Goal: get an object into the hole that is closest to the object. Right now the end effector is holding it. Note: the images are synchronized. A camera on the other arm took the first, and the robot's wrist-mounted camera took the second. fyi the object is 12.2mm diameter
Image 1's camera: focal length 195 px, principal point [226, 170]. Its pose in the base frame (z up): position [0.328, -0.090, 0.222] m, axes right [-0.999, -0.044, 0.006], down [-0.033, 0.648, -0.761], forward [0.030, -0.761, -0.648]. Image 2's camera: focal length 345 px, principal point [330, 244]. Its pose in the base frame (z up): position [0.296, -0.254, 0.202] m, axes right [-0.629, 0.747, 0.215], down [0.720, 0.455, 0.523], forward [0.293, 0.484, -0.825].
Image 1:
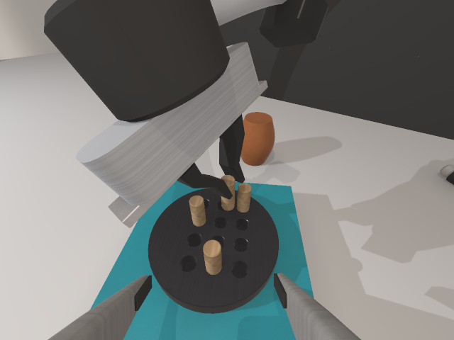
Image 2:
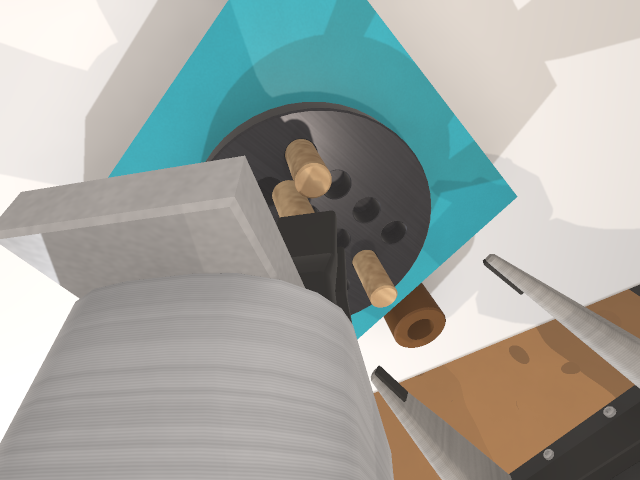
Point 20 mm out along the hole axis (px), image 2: [273, 214]
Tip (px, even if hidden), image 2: [287, 193]
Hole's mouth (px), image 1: [223, 205]
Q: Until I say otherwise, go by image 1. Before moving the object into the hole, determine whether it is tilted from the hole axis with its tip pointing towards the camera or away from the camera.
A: Away
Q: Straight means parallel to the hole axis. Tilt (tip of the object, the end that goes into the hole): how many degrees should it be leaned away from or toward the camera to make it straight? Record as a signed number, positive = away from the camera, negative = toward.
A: -8°
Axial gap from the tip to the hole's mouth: 5.4 mm
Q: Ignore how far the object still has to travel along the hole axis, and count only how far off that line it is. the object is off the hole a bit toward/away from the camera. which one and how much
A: toward, 4.5 mm
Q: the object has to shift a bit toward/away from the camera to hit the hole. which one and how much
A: away, 4.5 mm
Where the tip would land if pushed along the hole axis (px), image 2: [285, 188]
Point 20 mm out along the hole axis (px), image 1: [222, 191]
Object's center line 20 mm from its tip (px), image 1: [227, 193]
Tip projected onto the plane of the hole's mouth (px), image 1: [228, 209]
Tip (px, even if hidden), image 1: [228, 205]
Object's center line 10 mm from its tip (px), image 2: [293, 206]
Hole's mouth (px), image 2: [269, 192]
